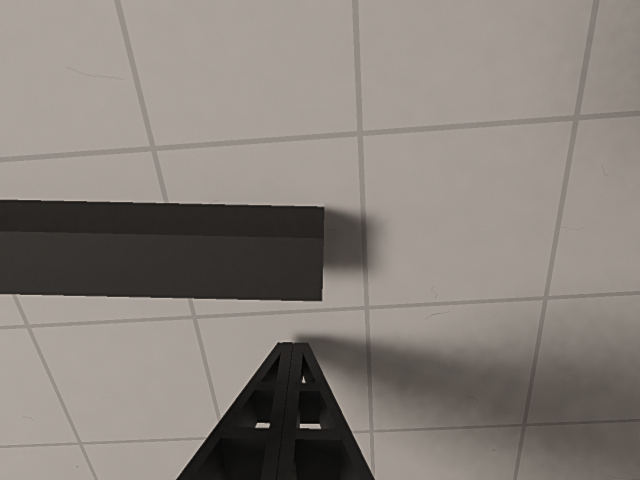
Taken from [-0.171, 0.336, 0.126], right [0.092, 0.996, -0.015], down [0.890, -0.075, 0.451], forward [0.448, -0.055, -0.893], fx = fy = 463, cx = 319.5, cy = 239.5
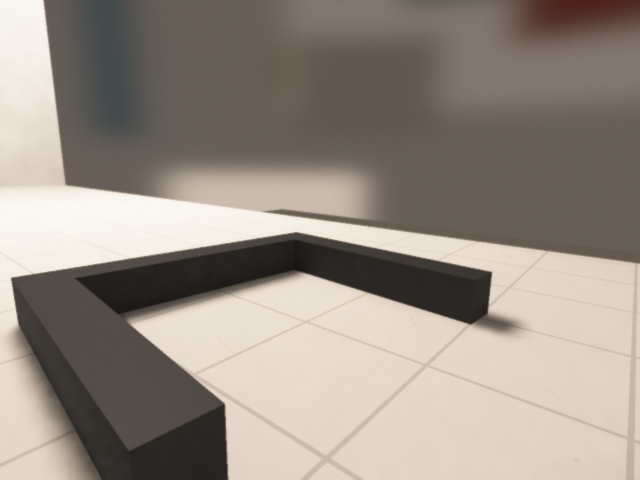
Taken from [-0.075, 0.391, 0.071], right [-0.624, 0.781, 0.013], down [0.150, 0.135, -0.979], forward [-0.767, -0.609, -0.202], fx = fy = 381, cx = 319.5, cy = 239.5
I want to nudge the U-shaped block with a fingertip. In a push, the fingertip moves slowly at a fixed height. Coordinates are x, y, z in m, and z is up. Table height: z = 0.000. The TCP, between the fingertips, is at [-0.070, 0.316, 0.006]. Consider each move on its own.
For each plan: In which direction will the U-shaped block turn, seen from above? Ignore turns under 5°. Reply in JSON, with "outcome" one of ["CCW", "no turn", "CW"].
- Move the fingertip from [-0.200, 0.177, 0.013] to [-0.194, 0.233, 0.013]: {"outcome": "no turn"}
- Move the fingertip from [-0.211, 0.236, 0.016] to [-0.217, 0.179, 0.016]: {"outcome": "CCW"}
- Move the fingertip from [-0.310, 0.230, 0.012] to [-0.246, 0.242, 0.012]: {"outcome": "no turn"}
